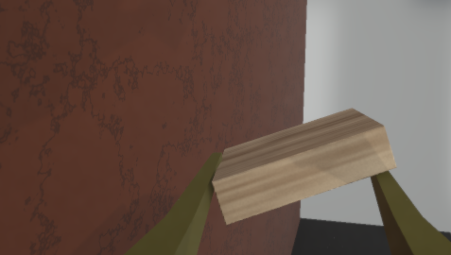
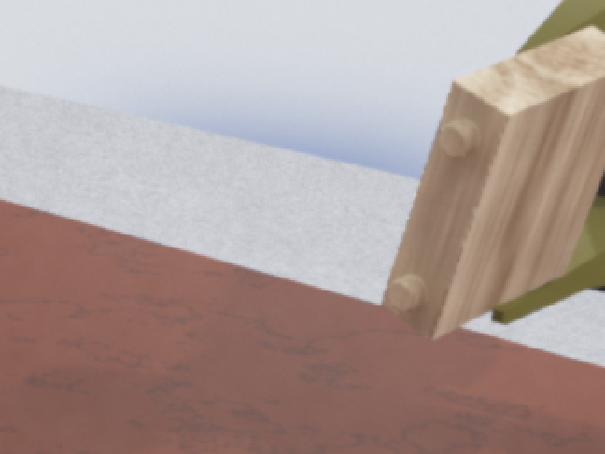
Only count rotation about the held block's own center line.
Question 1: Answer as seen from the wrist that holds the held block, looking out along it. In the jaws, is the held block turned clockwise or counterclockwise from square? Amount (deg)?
17 degrees counterclockwise

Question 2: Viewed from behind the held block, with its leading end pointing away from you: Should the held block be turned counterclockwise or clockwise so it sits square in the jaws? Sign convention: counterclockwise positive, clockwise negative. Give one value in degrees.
-17
